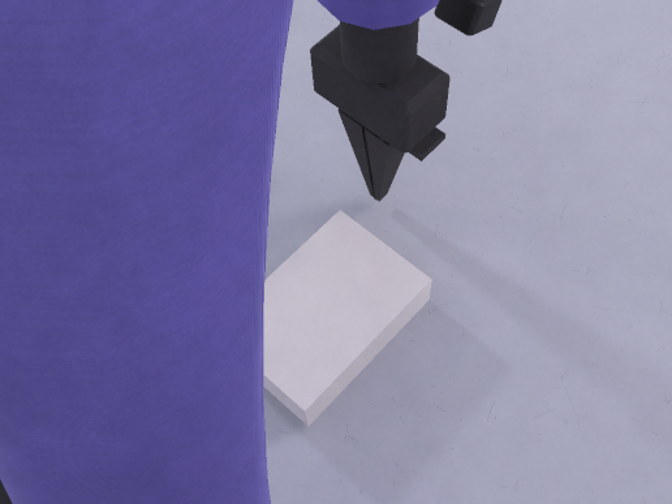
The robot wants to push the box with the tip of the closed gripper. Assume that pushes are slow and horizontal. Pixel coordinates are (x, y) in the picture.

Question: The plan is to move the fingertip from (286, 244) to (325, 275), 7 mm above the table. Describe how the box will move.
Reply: It slides, and turns clockwise by about 10° (seen from above).
